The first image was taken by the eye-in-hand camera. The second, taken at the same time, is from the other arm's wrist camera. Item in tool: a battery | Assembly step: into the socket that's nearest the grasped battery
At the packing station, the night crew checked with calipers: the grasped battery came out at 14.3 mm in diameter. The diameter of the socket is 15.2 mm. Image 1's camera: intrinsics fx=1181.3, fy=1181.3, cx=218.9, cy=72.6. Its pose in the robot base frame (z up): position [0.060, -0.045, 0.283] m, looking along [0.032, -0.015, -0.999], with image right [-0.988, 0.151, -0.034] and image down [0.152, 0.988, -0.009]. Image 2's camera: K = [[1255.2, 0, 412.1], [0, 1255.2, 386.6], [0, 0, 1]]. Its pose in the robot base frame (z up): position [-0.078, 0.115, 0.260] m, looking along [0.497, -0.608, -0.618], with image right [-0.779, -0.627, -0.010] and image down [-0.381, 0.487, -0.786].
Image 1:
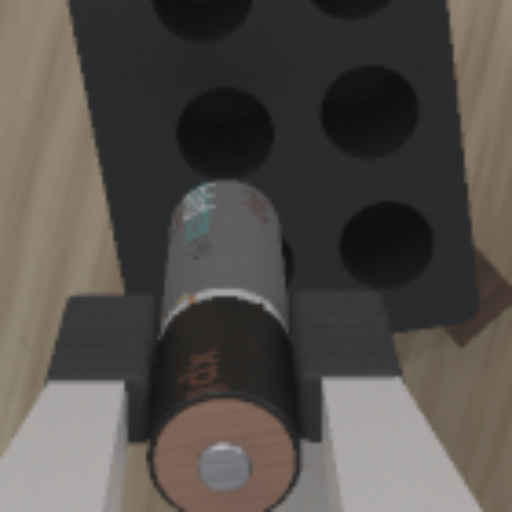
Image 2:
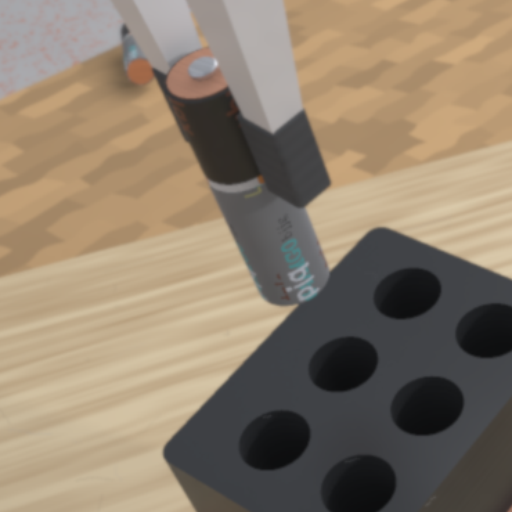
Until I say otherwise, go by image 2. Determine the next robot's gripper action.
Shift the battery 3.2 mm to the right and 1.0 mm away from the viewer. Then guide it straight in.
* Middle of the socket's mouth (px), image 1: (225, 134)
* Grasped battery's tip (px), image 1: (225, 229)
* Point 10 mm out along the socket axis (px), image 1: (226, 156)
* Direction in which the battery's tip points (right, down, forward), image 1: [0.01, -0.30, 0.95]
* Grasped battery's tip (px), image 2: (294, 279)
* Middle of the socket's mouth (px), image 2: (343, 363)
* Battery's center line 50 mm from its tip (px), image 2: (204, 71)
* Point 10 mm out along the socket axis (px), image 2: (331, 333)
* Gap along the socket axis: 28.8 mm
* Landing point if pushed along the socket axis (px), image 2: (330, 372)
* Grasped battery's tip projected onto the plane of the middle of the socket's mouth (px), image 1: (222, 155)

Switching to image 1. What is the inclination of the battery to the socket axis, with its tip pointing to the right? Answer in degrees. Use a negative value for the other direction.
1
